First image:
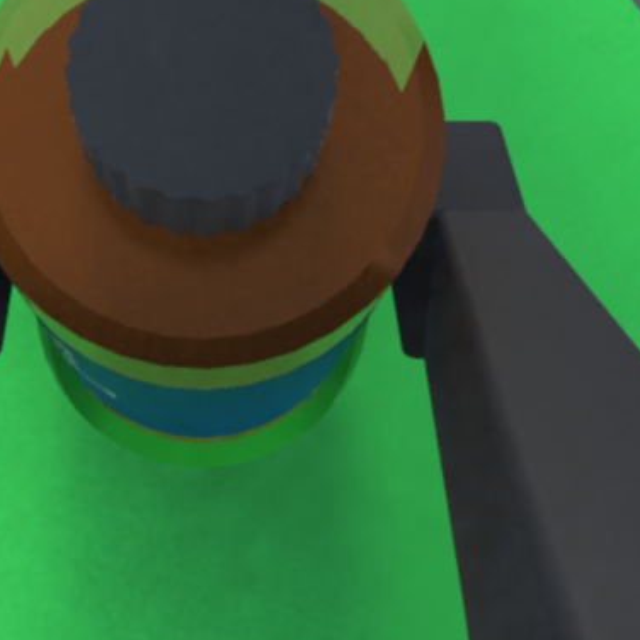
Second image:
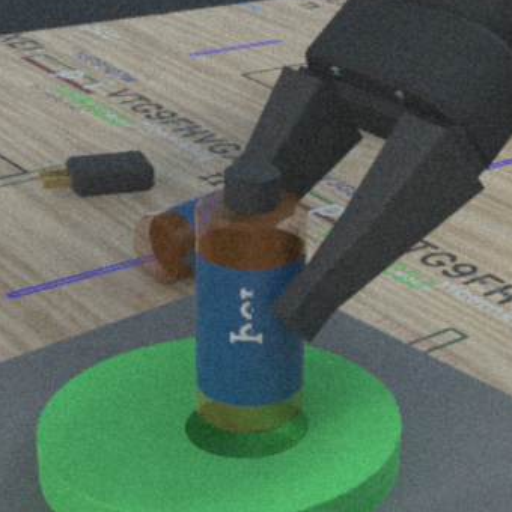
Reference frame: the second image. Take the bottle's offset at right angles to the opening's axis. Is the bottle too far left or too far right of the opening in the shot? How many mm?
Right, 1 mm
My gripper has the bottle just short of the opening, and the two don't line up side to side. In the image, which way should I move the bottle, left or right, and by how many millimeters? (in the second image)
Left, 1 mm
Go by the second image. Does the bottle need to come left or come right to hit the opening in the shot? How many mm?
Left, 1 mm
